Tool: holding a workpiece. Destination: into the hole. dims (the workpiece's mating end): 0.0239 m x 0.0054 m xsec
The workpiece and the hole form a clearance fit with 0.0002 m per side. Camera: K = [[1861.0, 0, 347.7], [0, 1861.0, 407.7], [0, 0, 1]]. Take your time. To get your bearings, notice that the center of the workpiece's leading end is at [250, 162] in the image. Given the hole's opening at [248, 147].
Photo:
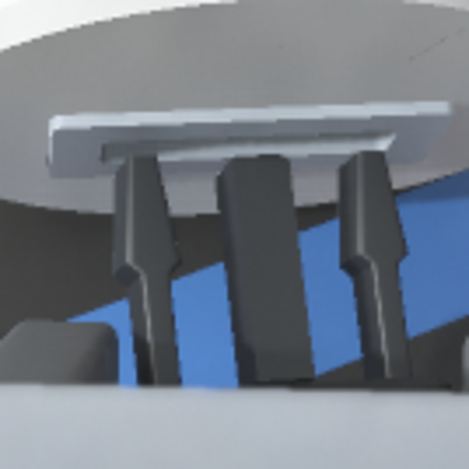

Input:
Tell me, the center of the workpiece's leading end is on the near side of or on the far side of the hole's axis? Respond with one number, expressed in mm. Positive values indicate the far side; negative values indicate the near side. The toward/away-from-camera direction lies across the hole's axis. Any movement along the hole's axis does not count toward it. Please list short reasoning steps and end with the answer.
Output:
Tip at [250, 162], hole at [248, 147]
Gap along the axis ≈ 2.3 mm
Pushed straight in, it lands at [248, 135]
Its miss has a component of 11.6 px to the near side
Scale that way ≈ 3.6 px/mm
Offset = 11.6 / 3.6 = 3.2 mm
So: -3.2
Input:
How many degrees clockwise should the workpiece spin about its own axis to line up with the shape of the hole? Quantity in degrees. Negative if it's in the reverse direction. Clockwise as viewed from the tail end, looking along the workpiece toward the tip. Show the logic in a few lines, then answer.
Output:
Across its tip, its midline runs from [120, 165] to [374, 159]
Matched to the hole, that would run from [117, 171] to [379, 153]
So it's rolled about 9° clockwise
So: -9
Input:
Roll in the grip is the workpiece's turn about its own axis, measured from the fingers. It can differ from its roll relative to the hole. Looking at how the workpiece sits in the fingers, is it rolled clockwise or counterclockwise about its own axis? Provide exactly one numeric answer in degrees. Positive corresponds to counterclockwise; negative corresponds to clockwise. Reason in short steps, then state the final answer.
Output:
Across its tip, its midline runs from [120, 165] to [374, 159]
Square in the fingers, that would run from [118, 177] to [382, 148]
So it's rolled about 17° clockwise
So: -17
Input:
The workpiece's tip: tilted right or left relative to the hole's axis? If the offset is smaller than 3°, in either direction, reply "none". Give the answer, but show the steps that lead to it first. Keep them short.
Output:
Tip at [250, 162]
10 mm back along its center line: [264, 282]
If it were straight, that would be at [261, 282]
The difference has a component of 3.2 px right
At about 12.46 px/mm, that's 3.2 / 12.46 = 0.3 mm
Its tail end leans asin(0.3 / 10) = 2° that way, so its tip points left
So: none
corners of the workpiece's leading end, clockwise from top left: [128, 155], [385, 150], [363, 169], [113, 175]
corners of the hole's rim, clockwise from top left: [102, 142], [399, 130], [385, 151], [99, 163]
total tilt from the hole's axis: 2°
